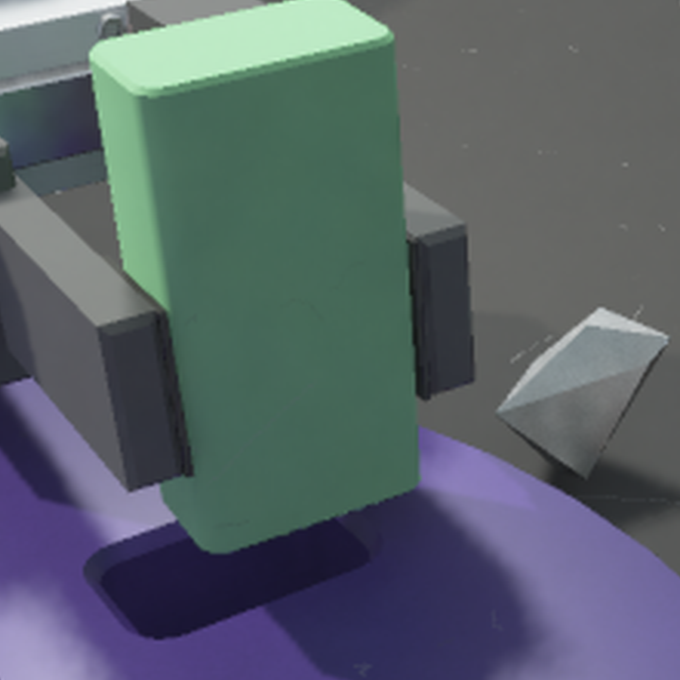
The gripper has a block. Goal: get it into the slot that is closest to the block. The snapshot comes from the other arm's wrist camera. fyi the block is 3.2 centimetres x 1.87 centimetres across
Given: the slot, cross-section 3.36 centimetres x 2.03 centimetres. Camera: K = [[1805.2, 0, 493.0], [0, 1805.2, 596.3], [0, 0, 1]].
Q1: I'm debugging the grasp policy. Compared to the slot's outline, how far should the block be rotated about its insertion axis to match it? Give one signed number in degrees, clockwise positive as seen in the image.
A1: -2°

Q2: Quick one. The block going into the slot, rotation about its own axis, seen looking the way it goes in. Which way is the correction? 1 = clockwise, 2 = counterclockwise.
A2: 2

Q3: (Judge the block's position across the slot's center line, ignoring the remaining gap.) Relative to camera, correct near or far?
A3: Near

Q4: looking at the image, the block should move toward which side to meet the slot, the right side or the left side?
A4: the left side

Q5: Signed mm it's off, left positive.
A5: -8.7 mm

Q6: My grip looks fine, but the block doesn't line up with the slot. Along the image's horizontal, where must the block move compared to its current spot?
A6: To the left of it.
